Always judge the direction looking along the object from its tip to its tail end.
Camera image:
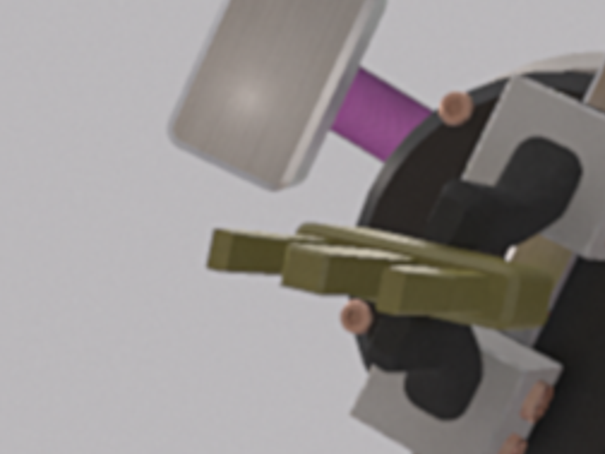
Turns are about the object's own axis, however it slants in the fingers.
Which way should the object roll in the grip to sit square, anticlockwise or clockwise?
Clockwise
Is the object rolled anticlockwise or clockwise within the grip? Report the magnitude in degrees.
15° anticlockwise
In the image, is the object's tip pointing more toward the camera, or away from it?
Toward
